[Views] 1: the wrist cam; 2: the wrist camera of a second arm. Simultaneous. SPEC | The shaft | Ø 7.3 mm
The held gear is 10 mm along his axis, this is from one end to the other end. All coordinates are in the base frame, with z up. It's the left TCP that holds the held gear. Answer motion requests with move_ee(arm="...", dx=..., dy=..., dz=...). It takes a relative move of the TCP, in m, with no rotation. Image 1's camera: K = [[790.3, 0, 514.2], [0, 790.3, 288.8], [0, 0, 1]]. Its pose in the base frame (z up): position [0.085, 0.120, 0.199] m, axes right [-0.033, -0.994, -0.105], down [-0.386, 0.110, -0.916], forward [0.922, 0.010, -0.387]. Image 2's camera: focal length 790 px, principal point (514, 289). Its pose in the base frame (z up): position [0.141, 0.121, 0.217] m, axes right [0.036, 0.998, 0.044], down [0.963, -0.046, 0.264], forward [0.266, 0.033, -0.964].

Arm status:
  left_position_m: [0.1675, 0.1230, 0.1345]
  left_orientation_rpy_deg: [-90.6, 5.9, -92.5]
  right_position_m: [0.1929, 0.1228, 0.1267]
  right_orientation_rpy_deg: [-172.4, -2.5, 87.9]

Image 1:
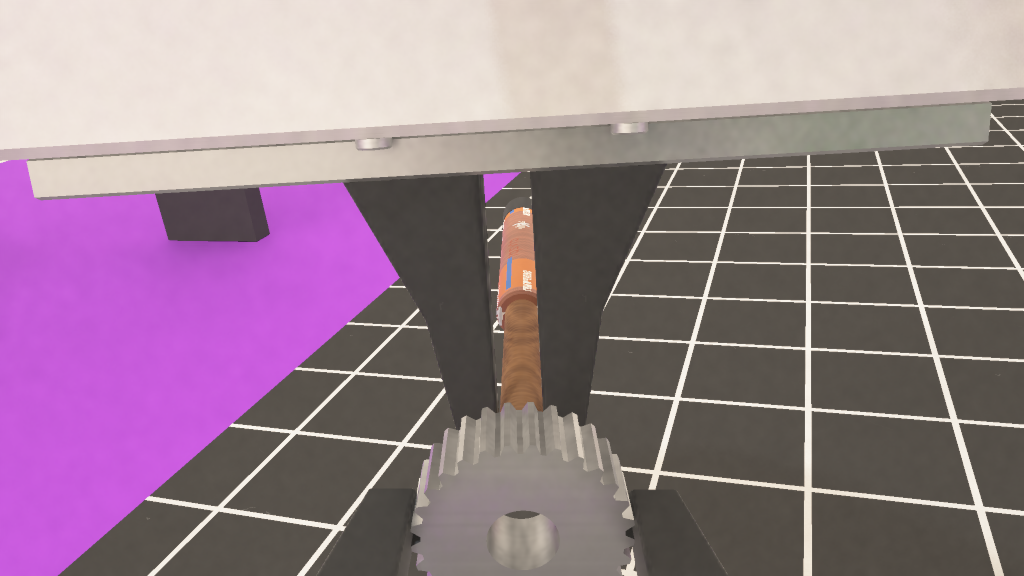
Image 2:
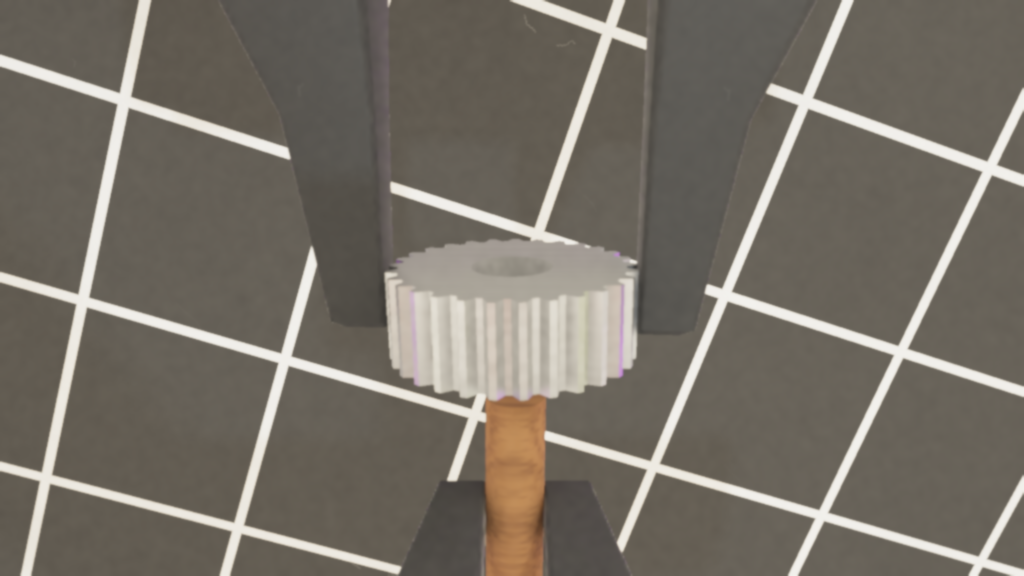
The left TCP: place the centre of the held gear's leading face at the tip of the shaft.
move_ee(arm="left", dx=0.0074, dy=0.0002, dz=-0.0049)

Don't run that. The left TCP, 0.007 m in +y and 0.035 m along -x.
move_ee(arm="left", dx=-0.0350, dy=0.0070, dz=0.0000)
